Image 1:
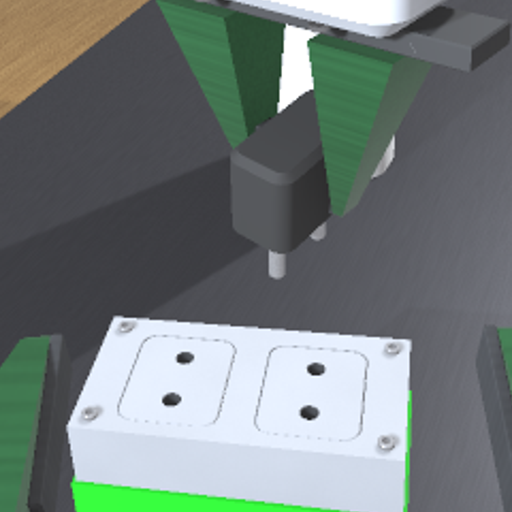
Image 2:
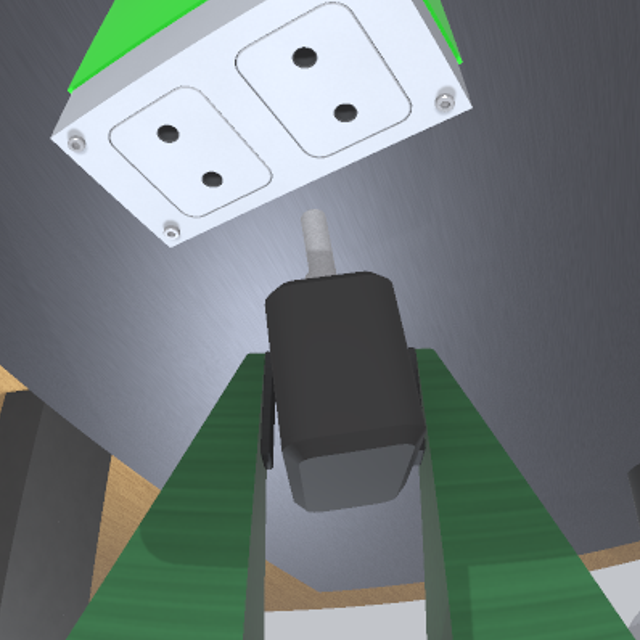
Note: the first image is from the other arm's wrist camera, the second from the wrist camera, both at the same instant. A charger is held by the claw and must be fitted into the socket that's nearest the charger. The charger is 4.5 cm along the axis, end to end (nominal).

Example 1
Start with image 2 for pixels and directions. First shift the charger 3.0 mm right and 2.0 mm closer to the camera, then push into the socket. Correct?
No. Tilt the charger's rear end 8 deg left and 7 deg closer to the camera, pivoting on its tip. Roll it 30 deg counterclockwise, as seen from its rear end. Then make that move, and push it straight in.
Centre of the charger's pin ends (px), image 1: (297, 254)
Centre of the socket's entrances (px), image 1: (312, 390)
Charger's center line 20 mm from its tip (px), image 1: (298, 202)
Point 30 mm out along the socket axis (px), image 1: (311, 312)
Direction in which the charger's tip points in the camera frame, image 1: [0.04, 0.78, 0.62]
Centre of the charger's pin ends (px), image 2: (314, 246)
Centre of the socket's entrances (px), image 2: (325, 86)
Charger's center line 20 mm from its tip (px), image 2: (330, 341)
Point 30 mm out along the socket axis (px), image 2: (328, 166)
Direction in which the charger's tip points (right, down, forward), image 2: [-0.13, -0.78, 0.61]
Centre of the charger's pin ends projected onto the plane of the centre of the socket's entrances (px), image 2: (313, 93)
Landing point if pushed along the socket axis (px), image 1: (301, 389)
